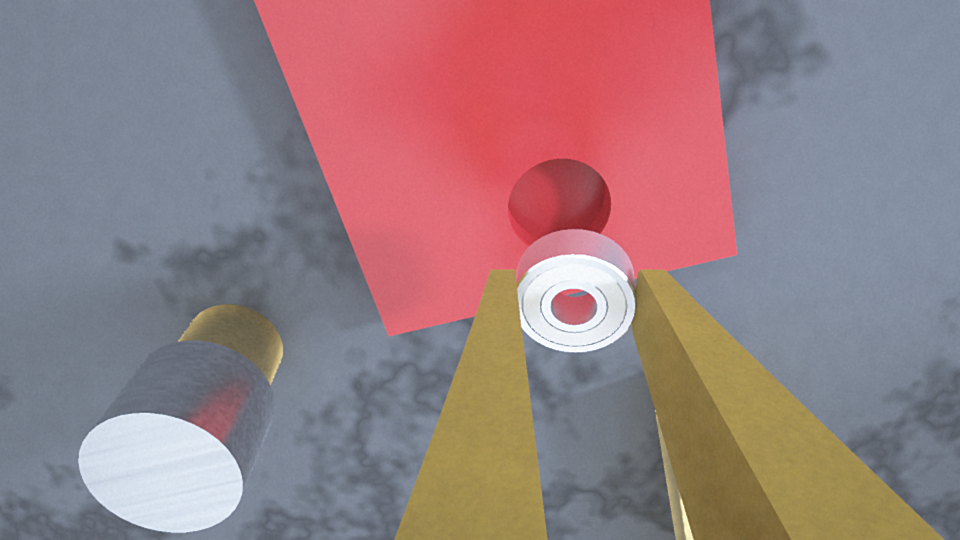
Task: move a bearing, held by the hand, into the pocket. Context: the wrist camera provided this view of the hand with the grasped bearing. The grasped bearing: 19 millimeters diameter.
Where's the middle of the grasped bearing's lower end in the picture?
(574, 279)
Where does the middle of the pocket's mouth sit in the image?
(559, 208)
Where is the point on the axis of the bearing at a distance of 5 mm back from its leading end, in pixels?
(573, 297)
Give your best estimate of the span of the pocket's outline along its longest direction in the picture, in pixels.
104 px
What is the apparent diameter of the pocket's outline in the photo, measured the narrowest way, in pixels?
94 px
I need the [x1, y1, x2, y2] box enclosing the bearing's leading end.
[516, 229, 634, 324]
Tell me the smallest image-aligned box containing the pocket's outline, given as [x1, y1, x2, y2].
[508, 158, 611, 253]
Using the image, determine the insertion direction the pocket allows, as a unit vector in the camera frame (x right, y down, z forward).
[0.00, -0.47, 0.88]
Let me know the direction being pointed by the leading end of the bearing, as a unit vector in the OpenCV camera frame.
[0.12, -0.57, 0.81]
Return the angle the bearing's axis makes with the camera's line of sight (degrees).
36°
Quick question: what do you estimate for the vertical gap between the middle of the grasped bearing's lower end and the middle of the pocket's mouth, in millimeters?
23.9 mm
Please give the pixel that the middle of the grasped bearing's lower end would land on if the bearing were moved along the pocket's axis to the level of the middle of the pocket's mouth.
(559, 219)
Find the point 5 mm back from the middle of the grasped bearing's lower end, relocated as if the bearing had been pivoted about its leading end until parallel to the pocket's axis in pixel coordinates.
(578, 294)
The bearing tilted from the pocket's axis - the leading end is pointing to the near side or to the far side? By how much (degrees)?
near side, 5°
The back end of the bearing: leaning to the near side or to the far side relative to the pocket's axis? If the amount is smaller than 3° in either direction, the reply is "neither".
far side
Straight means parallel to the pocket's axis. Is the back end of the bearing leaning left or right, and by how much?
Left, 9°
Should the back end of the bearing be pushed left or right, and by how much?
Right, 9°
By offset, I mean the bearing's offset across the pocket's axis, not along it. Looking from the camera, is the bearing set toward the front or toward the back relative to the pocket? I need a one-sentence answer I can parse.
It is set toward the back.
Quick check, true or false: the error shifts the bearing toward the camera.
False
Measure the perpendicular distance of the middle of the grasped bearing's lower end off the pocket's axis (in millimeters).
2.5 mm
